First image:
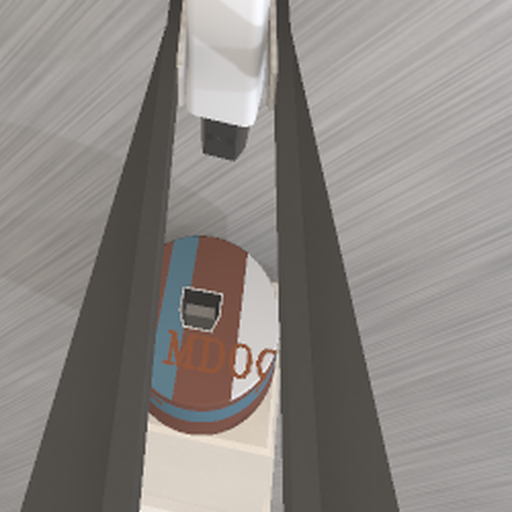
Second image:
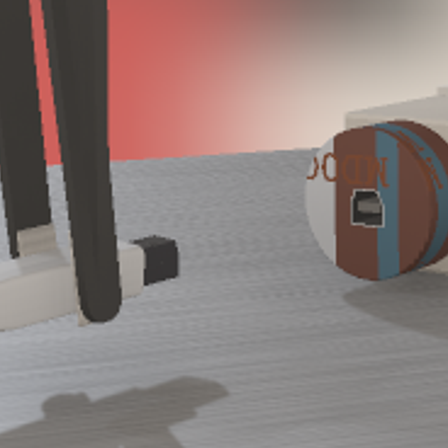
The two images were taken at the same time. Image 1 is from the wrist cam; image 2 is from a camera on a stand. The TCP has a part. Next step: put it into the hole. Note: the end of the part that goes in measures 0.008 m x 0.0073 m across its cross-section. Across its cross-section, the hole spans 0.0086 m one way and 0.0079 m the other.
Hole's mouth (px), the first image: (200,309)
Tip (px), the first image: (223,140)
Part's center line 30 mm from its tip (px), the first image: (228,24)
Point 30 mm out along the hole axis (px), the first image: (200,239)
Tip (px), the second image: (165,255)
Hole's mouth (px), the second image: (366,207)
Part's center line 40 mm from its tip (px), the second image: (18,292)
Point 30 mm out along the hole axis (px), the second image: (286,229)
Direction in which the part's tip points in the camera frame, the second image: [0.58, -0.10, 0.81]
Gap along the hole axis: 64 mm
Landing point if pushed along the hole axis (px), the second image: (352,206)
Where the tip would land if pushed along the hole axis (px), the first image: (217,312)

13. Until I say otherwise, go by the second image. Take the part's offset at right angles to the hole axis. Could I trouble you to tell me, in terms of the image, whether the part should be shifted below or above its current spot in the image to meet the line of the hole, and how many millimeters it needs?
Below, 1 mm

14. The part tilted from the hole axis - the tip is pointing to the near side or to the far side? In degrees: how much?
Near side, 0.3°

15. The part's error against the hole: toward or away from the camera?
Away

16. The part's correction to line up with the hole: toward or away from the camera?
Toward

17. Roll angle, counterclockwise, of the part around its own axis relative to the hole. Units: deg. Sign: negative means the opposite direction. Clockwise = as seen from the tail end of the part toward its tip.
-5.0

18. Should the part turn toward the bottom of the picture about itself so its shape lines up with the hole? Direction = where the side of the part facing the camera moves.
No

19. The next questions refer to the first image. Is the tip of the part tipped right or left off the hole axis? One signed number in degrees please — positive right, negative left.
-0.3
